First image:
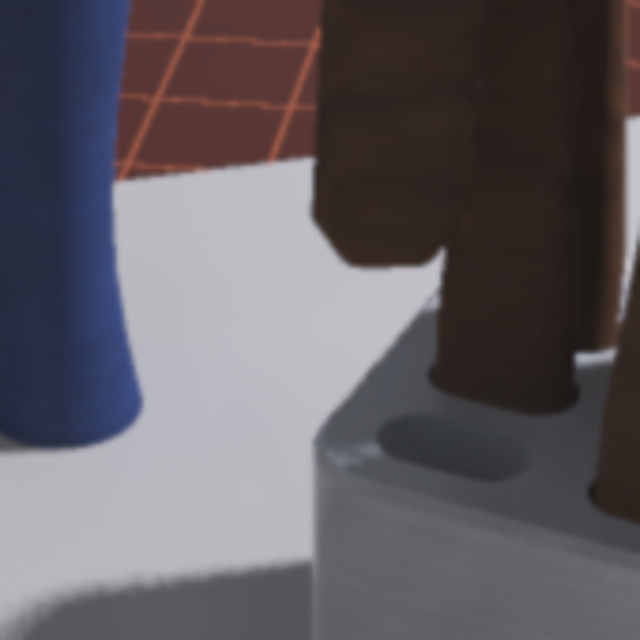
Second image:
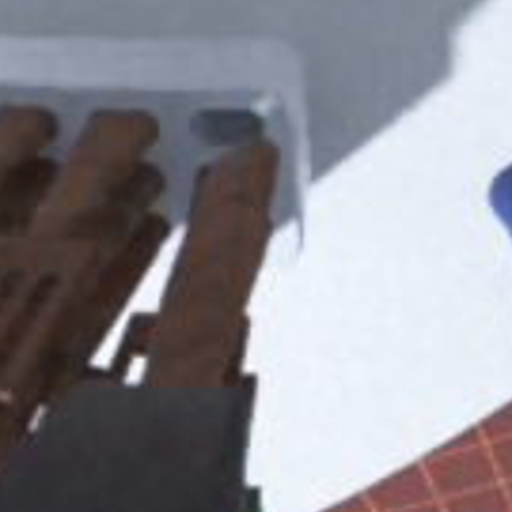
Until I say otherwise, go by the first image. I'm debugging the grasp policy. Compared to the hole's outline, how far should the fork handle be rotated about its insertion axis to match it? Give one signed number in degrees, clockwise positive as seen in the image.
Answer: 31°
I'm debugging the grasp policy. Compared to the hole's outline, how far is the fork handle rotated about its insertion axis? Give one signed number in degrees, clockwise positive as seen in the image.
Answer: -31°
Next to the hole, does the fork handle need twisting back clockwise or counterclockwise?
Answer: clockwise
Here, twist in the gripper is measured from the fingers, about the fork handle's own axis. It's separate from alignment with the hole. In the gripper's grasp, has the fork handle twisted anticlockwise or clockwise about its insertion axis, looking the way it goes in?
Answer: Anticlockwise
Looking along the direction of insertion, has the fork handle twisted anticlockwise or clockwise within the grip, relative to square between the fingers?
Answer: anticlockwise
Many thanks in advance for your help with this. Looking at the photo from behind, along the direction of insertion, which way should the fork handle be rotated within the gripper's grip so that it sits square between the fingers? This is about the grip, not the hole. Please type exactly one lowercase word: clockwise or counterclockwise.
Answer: clockwise
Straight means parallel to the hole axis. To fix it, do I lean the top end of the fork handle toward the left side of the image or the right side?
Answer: Left side
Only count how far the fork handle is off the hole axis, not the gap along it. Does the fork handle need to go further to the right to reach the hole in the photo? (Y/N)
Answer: Y
